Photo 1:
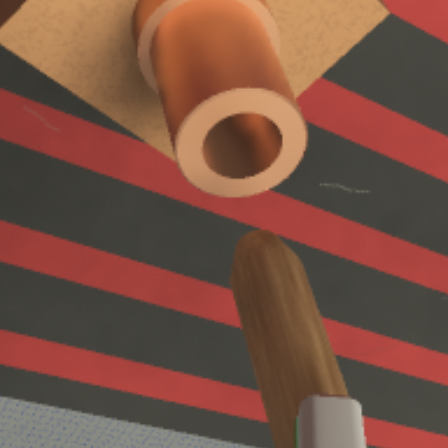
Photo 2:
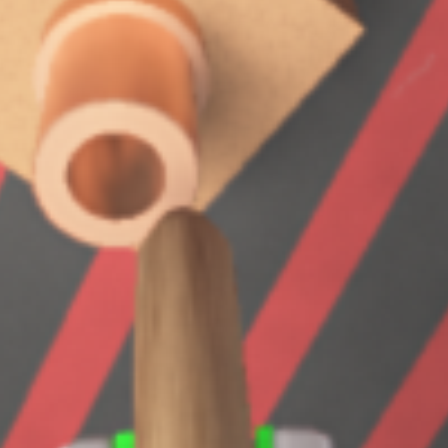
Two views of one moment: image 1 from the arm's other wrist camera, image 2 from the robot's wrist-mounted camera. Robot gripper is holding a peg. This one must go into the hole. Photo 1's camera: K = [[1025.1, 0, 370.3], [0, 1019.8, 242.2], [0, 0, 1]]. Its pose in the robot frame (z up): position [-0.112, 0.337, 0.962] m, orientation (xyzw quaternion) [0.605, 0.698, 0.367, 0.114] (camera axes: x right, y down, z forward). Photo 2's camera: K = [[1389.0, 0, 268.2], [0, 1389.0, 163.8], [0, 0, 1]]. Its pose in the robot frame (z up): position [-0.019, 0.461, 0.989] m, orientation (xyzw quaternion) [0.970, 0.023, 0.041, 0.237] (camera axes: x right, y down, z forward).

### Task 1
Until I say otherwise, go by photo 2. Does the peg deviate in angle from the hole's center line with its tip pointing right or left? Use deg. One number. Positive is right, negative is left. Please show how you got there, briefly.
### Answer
Tip at [182, 231]
30 mm back along its center line: [191, 386]
If it were straight, that would be at [187, 386]
The difference has a component of 3.9 px right
At about 10.26 px/mm, that's 3.9 / 10.26 = 0.4 mm
Its back end leans asin(0.4 / 30) = 1° that way, so its tip points left
=> -1
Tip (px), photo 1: [257, 246]
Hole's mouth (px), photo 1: [242, 146]
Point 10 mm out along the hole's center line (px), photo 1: [255, 185]
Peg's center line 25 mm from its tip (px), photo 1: [296, 368]
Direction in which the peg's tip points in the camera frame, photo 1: [-0.28, -0.66, 0.70]
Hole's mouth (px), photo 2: [116, 176]
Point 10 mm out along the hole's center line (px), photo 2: [113, 216]
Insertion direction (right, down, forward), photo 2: [-0.07, -0.46, 0.88]
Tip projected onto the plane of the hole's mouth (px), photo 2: [181, 173]
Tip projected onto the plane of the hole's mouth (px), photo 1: [238, 187]
